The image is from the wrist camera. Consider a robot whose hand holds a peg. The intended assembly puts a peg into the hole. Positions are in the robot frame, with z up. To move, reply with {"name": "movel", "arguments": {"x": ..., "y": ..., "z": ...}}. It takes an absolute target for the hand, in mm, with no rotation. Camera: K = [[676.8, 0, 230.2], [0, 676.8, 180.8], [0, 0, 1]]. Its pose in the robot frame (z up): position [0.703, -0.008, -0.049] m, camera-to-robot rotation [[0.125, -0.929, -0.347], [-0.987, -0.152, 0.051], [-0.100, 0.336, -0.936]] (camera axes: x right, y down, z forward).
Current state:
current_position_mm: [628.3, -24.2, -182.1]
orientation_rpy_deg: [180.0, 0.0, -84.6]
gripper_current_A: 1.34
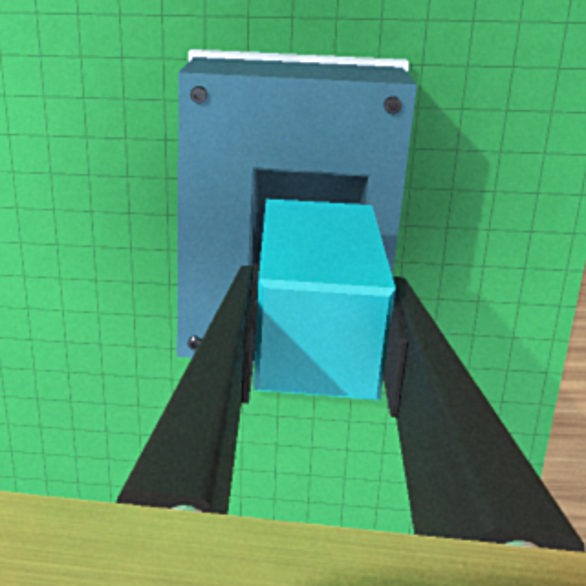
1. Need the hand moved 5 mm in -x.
{"name": "movel", "arguments": {"x": 623.3, "y": -24.2, "z": -182.1}}

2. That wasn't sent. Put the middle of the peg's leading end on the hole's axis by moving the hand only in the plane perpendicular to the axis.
{"name": "movel", "arguments": {"x": 629.3, "y": -22.3, "z": -182.1}}
